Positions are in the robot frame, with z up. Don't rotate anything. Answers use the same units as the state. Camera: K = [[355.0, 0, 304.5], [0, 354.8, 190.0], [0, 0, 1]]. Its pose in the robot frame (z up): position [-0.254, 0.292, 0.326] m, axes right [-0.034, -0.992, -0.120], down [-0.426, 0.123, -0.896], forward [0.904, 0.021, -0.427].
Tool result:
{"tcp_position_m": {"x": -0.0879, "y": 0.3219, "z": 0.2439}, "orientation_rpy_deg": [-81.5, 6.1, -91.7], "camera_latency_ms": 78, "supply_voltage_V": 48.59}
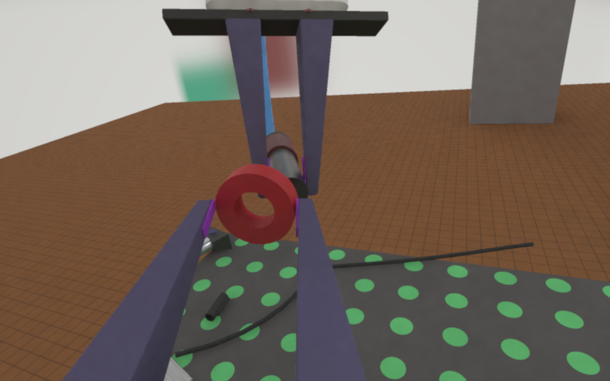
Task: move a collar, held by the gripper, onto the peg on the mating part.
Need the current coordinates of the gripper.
{"x": -0.0879, "y": 0.3219, "z": 0.2439}

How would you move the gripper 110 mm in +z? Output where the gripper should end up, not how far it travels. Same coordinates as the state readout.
{"x": -0.0879, "y": 0.3219, "z": 0.3539}

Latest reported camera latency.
78 ms

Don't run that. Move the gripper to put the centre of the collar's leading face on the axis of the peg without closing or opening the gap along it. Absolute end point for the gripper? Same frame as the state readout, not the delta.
{"x": -0.0860, "y": 0.3051, "z": 0.2404}
